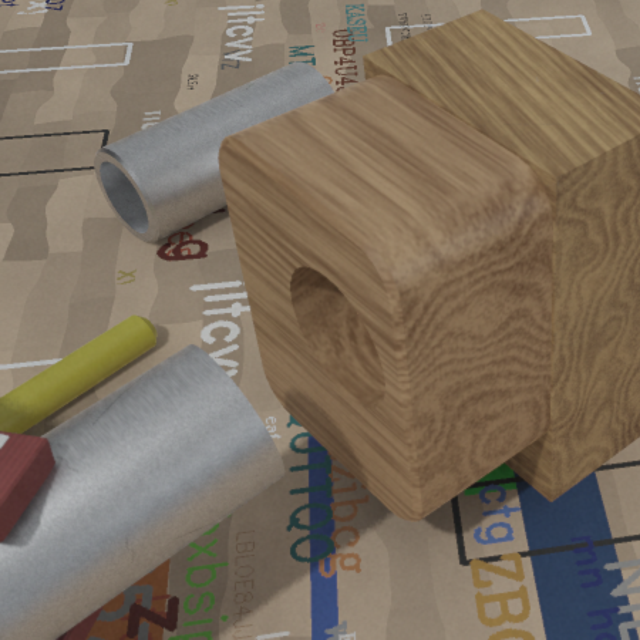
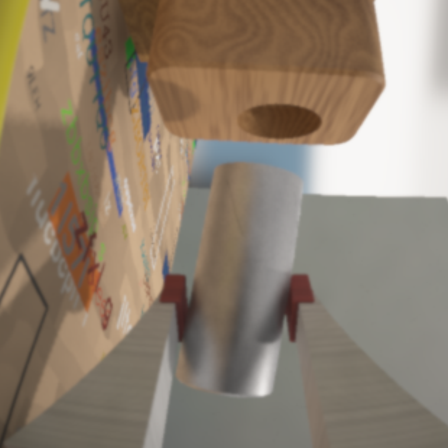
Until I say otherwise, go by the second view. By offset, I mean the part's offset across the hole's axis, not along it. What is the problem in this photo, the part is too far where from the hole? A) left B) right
A
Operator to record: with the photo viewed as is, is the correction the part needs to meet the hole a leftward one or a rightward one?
Rightward
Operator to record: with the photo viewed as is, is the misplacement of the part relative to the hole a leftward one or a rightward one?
Leftward
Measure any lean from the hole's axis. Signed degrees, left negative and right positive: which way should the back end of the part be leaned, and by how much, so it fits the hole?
+7°
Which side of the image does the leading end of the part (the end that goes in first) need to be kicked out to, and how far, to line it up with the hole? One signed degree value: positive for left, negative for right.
7°
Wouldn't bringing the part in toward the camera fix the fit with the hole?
No
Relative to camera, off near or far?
Near
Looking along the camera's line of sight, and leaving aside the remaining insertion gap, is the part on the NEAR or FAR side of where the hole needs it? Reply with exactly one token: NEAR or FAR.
NEAR
